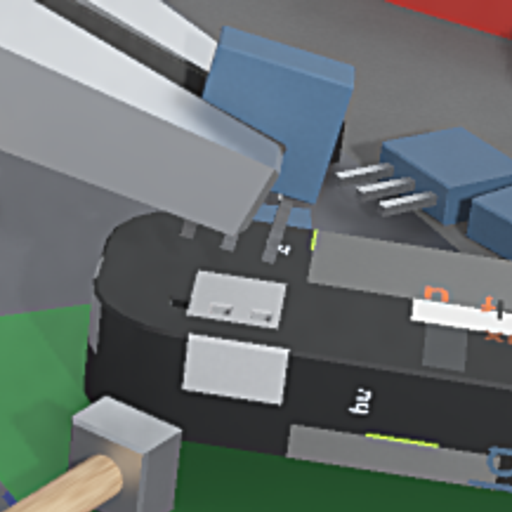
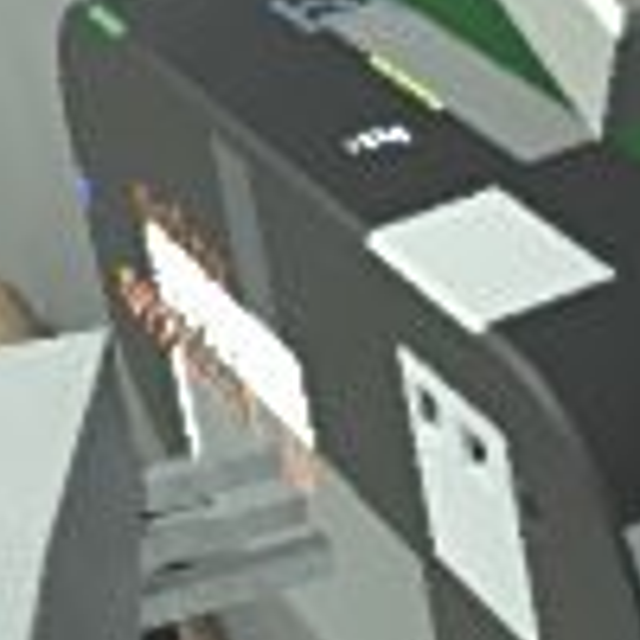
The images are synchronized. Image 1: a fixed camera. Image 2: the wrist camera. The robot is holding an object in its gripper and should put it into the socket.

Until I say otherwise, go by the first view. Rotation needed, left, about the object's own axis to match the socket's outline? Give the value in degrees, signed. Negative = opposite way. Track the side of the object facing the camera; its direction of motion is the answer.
2
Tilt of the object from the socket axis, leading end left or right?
left
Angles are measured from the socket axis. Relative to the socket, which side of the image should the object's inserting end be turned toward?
Right
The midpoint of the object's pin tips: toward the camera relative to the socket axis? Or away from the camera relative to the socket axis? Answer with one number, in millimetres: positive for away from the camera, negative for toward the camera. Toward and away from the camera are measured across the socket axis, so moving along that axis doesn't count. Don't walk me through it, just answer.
-1
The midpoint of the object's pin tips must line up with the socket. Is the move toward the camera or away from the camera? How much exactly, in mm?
1 mm away
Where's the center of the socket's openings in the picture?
[220, 308]
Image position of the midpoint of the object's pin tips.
[227, 247]
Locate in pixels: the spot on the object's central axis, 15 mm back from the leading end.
[262, 137]
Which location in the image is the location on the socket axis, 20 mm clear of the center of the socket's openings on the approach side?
[238, 159]
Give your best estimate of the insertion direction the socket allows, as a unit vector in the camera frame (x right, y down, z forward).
[-0.14, 0.81, 0.57]
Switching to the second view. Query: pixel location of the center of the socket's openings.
[474, 455]
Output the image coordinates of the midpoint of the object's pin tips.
[303, 501]
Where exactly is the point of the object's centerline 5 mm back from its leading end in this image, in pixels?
[200, 530]
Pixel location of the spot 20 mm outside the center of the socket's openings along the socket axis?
[87, 605]
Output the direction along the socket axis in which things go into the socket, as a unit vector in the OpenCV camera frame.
[0.91, -0.28, 0.30]
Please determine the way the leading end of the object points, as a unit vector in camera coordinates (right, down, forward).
[0.96, -0.23, 0.15]
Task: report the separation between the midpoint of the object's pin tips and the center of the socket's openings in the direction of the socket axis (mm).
9
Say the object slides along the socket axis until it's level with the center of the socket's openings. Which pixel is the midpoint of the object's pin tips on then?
[471, 437]
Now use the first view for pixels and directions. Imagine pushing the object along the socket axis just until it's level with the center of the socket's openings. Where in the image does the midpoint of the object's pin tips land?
[219, 312]
